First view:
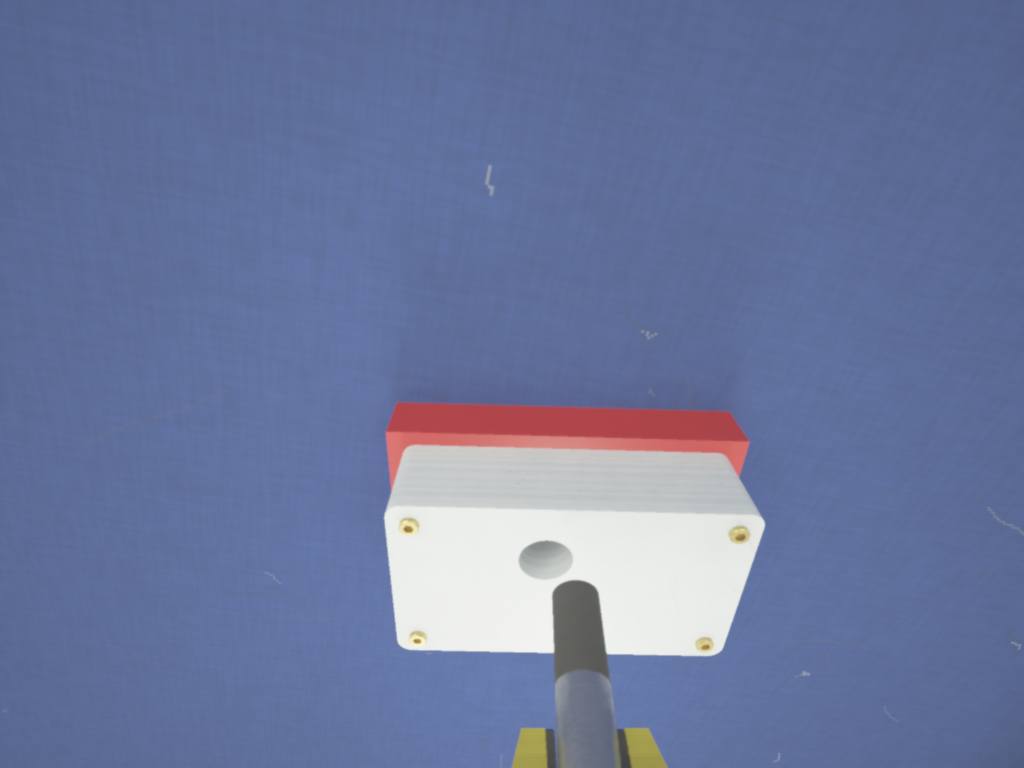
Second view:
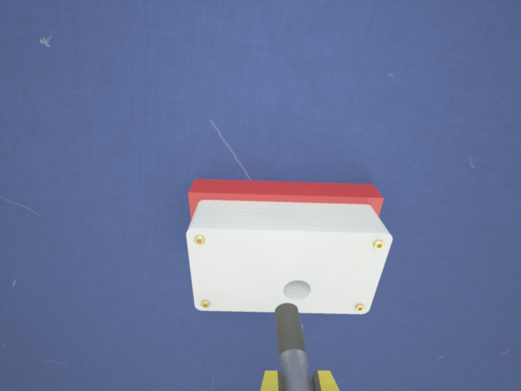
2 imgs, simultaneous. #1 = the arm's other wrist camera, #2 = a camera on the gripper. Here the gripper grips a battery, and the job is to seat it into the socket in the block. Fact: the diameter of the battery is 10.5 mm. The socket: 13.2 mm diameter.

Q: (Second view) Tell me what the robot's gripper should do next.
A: Swing the battery's back end 2 degrees left, pivoting on its tip. Shift the battery 6.0 mm right. Then slide it straight in.
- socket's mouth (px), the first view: (545, 560)
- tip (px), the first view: (575, 594)
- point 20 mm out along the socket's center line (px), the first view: (551, 635)
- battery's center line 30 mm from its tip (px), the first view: (586, 738)
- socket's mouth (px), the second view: (297, 290)
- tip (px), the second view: (286, 310)
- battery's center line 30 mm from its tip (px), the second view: (296, 383)
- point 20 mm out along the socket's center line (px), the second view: (302, 328)
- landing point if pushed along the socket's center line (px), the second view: (284, 291)
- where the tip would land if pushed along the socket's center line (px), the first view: (570, 558)
